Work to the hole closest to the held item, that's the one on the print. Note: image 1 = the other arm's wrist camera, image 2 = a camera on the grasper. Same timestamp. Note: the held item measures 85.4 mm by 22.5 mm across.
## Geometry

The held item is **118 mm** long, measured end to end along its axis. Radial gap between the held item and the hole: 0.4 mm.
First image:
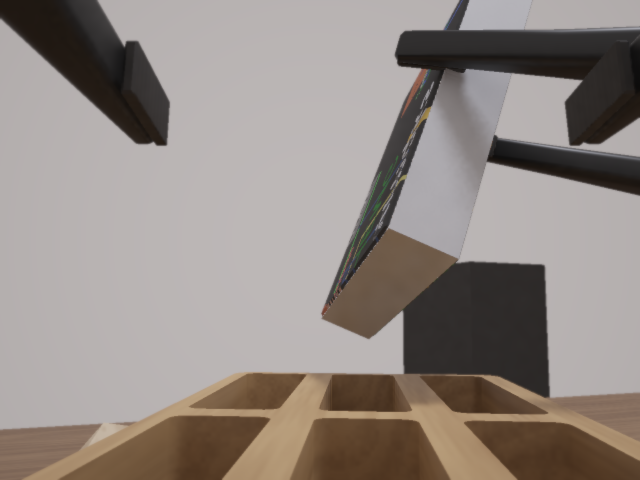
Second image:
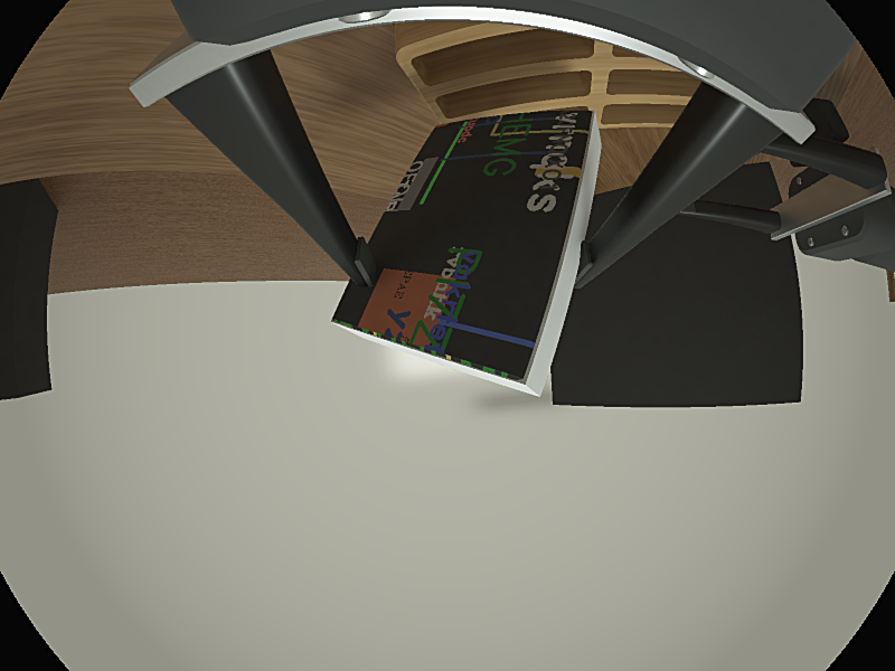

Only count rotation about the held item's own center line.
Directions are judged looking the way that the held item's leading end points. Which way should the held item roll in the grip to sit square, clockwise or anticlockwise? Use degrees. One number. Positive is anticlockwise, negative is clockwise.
-29
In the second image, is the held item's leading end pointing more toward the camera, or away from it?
Away
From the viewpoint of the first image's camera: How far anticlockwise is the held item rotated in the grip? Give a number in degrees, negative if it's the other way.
-29
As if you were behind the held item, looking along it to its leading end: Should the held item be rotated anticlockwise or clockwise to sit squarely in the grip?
Clockwise
